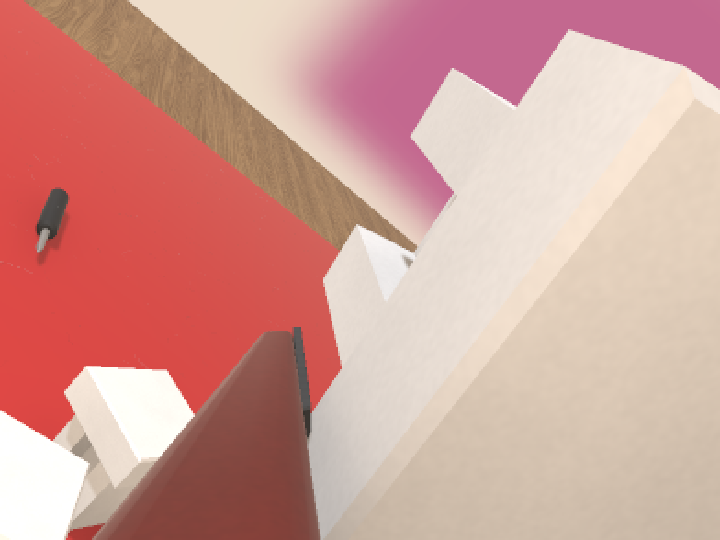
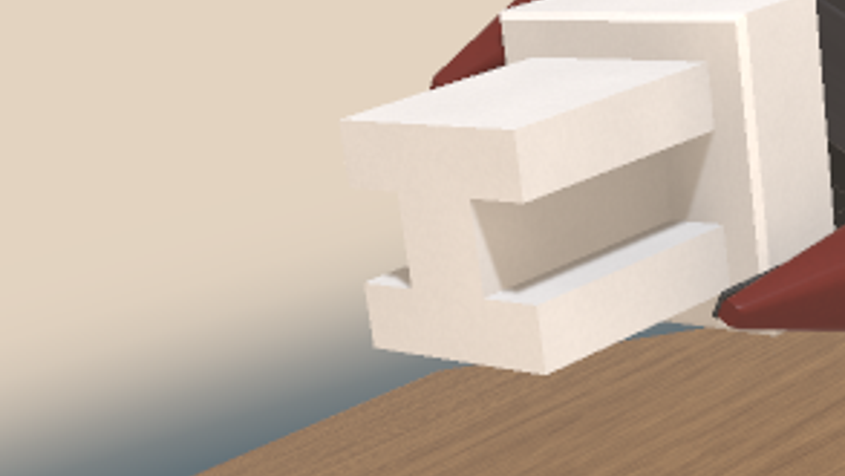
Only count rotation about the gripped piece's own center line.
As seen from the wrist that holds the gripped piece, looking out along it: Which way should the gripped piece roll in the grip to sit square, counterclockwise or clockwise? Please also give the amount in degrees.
counterclockwise, 30°
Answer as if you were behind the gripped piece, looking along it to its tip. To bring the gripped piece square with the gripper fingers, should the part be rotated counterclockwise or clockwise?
counterclockwise
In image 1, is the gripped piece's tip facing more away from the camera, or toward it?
away
